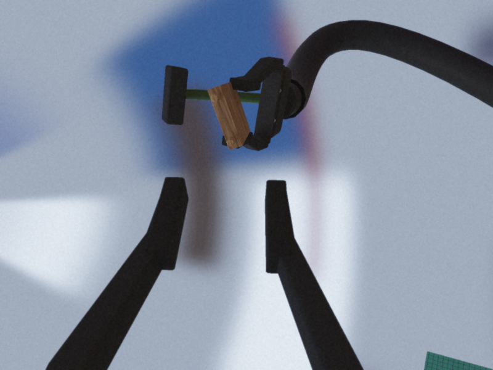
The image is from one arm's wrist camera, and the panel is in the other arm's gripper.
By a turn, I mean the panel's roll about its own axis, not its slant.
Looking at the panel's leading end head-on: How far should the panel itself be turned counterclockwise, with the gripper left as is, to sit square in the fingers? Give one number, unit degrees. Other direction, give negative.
-28

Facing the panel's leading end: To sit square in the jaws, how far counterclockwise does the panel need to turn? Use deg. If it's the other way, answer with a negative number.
-28
